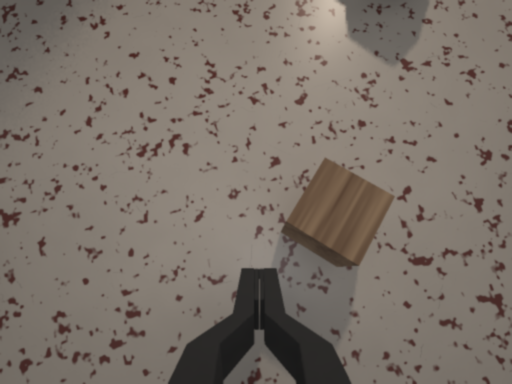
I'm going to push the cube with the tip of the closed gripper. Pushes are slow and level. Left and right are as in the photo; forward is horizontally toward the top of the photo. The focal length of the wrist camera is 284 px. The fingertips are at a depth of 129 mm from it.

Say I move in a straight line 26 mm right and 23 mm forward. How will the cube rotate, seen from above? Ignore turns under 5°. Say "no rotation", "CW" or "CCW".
no rotation
